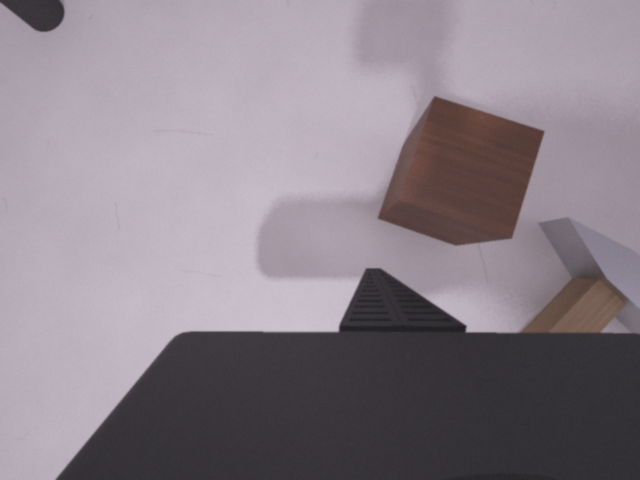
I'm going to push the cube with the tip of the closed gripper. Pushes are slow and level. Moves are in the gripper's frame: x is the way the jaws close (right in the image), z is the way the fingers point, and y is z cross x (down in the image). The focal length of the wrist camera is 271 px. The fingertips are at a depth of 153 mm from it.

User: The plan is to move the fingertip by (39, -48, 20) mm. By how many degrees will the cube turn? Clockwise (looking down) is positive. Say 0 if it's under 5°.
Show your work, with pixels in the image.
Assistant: The push goes from (372, 282) to (439, 191).
In the image, it goes mostly up.
The center of mass is at (446, 182). Projected to the push's height, it's at (440, 186).
The push's line passes through the center of mass.
Pushing up, through the center of mass, slides it with almost no turn.
Answer: 0

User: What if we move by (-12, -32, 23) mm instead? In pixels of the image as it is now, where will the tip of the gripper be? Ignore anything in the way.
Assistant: (348, 217)
